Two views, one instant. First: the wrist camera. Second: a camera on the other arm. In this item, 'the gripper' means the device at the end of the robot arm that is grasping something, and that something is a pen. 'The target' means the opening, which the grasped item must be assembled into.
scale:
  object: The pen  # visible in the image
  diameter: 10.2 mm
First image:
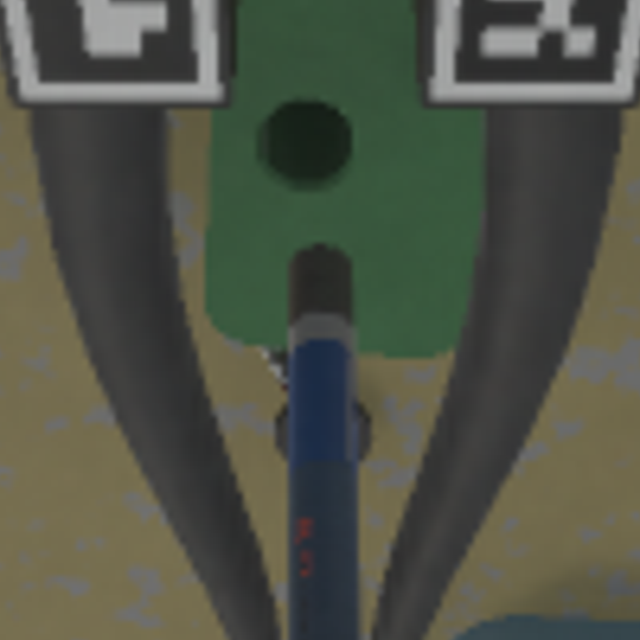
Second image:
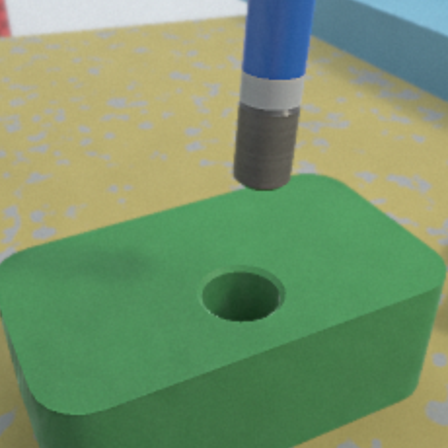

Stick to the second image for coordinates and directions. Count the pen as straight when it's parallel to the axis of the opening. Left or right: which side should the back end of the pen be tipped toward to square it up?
Left
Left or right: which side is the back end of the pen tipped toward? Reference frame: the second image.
Right
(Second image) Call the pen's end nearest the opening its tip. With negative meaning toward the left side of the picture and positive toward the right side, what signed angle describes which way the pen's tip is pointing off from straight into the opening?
-4°
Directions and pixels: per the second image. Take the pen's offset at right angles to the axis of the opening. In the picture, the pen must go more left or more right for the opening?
More left
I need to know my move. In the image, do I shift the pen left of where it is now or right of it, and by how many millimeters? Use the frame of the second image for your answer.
Left of it, 3.0 mm
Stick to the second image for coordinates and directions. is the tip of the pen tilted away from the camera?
no
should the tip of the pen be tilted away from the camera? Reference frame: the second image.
yes
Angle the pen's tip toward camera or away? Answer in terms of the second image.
away
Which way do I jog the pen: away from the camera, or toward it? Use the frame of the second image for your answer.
toward
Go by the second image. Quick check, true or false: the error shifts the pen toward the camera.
False
